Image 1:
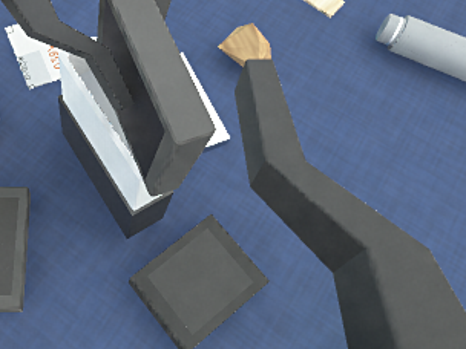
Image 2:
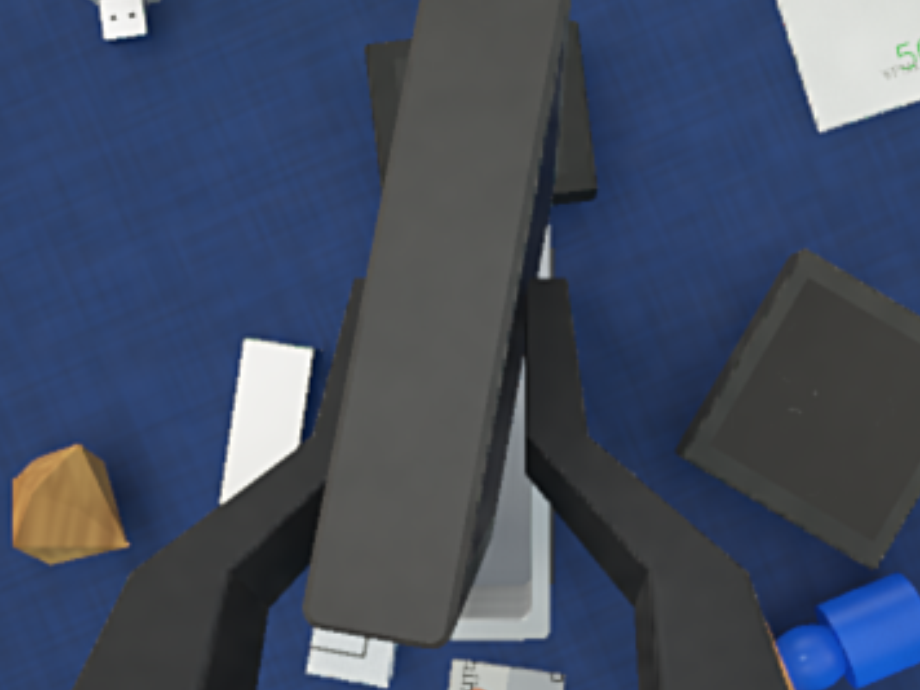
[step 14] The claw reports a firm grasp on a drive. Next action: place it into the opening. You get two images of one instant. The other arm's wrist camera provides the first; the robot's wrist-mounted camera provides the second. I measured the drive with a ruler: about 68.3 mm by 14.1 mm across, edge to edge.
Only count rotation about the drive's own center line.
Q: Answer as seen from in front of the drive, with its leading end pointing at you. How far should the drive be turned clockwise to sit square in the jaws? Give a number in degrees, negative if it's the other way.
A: 10
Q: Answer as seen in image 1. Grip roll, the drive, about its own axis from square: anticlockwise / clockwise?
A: clockwise
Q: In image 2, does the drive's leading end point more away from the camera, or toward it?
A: away
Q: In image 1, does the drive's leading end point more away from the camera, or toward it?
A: away
